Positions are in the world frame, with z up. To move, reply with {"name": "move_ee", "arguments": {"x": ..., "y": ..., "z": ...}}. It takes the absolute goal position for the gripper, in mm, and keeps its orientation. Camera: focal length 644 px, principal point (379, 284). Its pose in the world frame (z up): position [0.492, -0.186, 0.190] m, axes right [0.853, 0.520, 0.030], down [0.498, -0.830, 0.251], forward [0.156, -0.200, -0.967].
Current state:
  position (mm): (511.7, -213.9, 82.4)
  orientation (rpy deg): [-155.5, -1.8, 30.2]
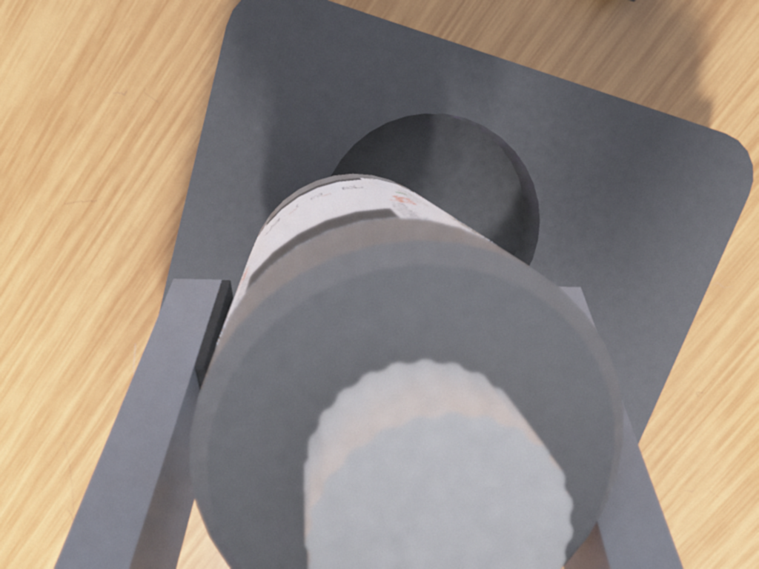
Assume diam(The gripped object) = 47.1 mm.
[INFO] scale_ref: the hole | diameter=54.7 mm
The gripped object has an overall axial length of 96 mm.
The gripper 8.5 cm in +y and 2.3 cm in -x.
{"name": "move_ee", "arguments": {"x": 488.7, "y": -128.9, "z": 82.4}}
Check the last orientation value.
[-155.5, -1.8, 30.2]
